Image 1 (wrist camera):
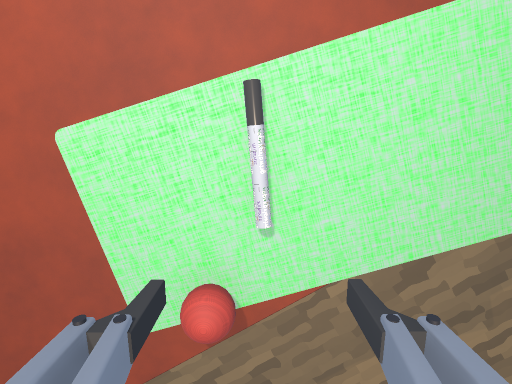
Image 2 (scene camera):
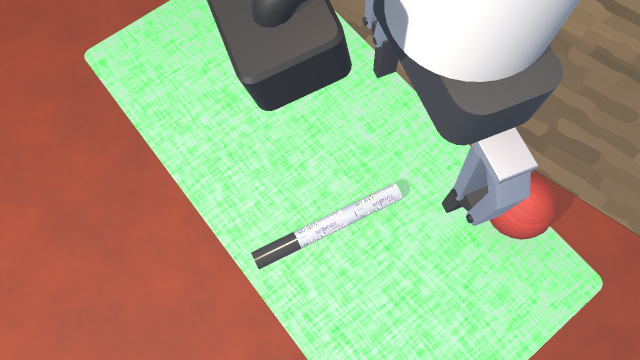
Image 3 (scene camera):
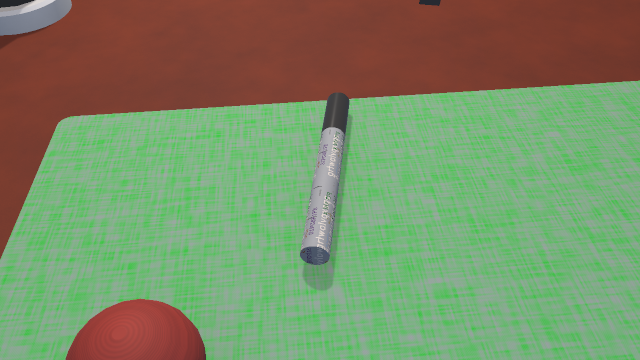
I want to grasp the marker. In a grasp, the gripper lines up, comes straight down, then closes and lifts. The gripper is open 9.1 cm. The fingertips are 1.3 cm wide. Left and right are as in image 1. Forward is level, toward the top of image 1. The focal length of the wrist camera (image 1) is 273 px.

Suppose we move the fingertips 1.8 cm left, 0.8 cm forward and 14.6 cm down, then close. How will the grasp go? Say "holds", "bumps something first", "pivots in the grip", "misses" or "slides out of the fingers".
holds

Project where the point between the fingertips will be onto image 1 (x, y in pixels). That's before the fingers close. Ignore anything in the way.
(238, 205)

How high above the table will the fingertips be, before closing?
0.4 cm

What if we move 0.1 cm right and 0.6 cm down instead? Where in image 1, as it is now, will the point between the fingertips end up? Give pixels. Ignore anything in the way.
(258, 285)

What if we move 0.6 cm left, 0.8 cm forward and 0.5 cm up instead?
(243, 281)

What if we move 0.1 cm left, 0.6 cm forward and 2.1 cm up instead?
(253, 305)

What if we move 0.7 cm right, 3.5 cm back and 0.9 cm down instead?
(268, 340)

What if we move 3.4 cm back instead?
(256, 351)

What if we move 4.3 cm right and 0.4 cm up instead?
(344, 296)

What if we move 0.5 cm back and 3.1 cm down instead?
(256, 271)

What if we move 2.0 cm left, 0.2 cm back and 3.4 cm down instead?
(224, 264)
